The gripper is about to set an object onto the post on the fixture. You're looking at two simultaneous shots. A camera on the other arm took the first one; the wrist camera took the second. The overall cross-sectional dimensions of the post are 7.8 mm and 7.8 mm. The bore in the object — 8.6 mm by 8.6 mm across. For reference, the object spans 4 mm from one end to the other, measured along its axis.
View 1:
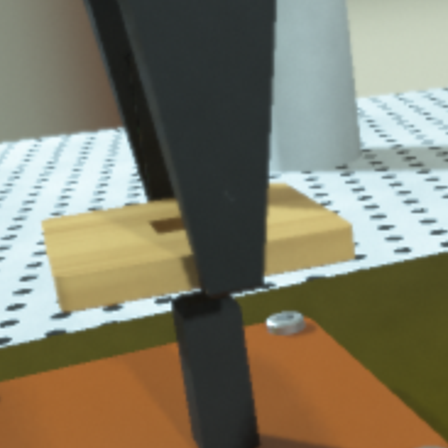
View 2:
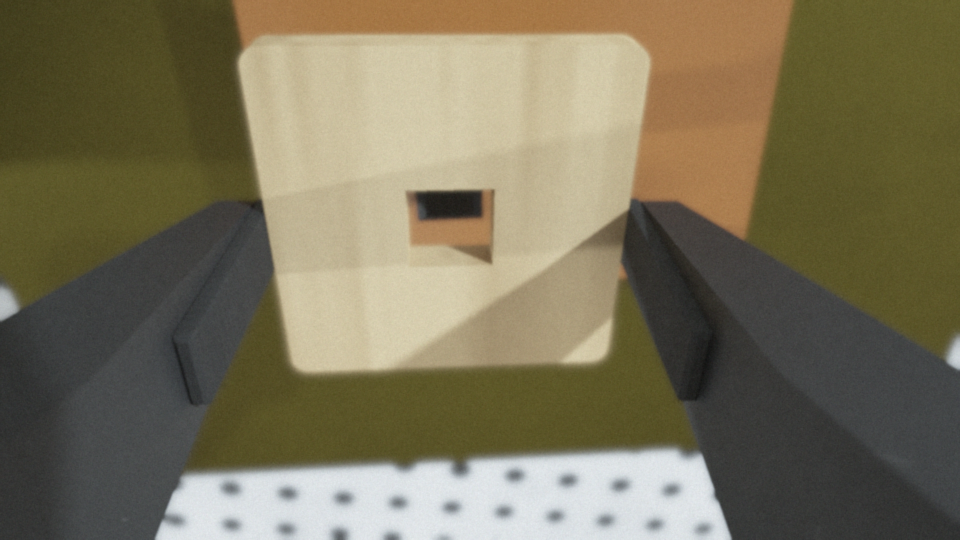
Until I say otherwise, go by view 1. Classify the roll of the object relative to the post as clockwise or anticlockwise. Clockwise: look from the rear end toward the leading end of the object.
Clockwise

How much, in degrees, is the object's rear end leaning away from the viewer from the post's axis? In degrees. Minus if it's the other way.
2

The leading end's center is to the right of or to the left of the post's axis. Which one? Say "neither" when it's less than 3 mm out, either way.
neither

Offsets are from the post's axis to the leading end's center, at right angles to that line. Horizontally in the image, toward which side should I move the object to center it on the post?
The right.

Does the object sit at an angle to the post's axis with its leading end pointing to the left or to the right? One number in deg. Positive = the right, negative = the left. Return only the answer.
0
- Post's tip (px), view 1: (203, 295)
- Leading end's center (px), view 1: (190, 254)
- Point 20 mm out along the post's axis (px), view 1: (181, 148)
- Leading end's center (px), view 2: (449, 209)
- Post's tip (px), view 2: (448, 193)
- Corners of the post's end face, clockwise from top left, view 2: (422, 172), (472, 170), (474, 214), (426, 216)
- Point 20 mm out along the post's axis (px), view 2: (449, 290)
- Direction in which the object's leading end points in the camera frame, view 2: [-0.07, -0.53, 0.85]
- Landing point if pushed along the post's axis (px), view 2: (449, 186)
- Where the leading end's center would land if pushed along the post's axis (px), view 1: (196, 297)
